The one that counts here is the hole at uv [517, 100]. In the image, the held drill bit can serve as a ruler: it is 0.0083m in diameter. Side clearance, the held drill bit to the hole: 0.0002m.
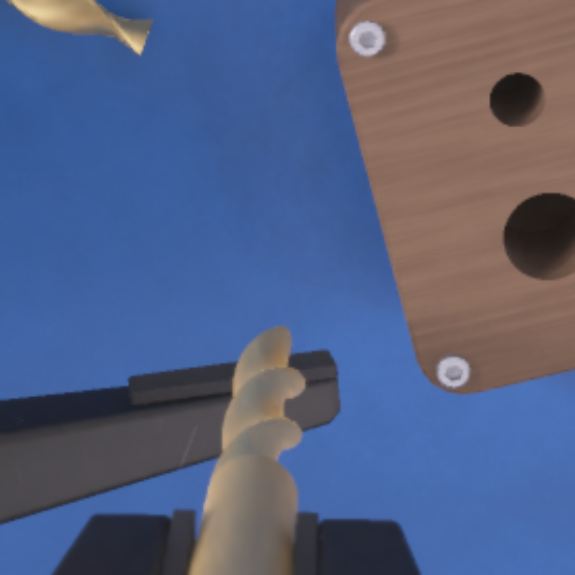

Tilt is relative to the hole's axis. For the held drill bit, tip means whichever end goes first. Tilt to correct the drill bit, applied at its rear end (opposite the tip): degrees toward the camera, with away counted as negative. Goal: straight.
-9°
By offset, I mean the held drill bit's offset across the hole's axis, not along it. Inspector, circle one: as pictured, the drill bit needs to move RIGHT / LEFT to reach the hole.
Right
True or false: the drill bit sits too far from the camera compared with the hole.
True
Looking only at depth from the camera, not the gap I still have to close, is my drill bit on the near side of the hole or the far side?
It's on the far side.
